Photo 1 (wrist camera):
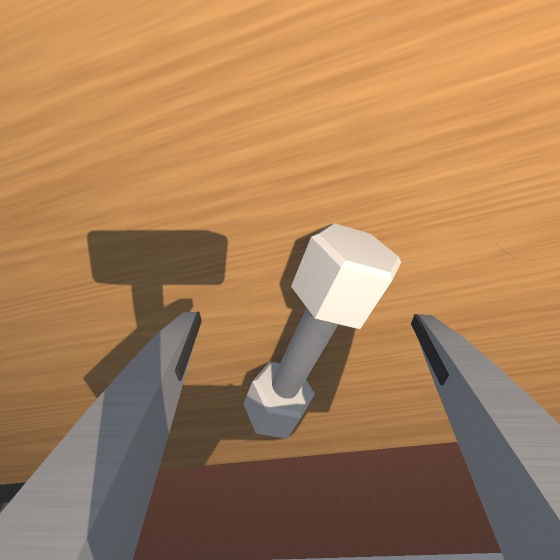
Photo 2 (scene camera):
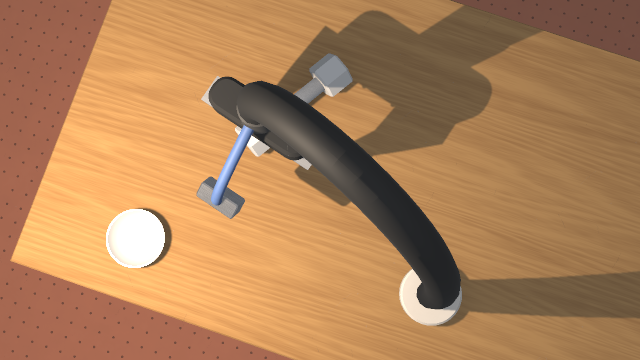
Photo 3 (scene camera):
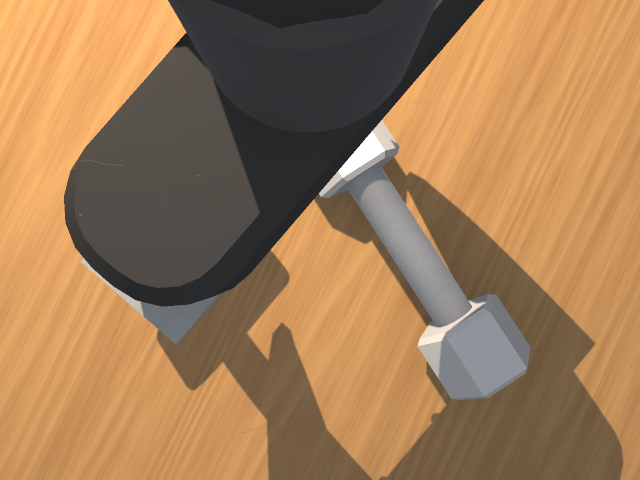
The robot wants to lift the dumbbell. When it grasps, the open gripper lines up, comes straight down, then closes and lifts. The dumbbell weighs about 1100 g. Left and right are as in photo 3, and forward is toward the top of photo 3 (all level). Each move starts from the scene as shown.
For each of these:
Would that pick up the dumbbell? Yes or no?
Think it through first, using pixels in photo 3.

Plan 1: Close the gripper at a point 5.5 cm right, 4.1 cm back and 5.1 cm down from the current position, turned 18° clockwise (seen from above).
Open fingertips: [331, 290] and [476, 201]
Their height above the table: 1.2 cm
Way in: clear.
The fingers overlap it by 2.4 cm from their tips.
Width at the pads: 2.3 cm
Once gripped, the pads press on it head-on.
Weight: about 1100 g
Center of mass: [408, 245], 0.1 cm horizontally from the middle of where it's gripped
The pads can hold that.
Answer: Yes

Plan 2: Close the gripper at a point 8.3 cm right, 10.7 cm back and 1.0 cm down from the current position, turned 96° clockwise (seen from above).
Open fingertips: [400, 293] and [536, 438]
Their height above the table: 5.3 cm
Way in: clear.
Between the pads: nothing. They close 0.4 cm short of it.
Answer: No
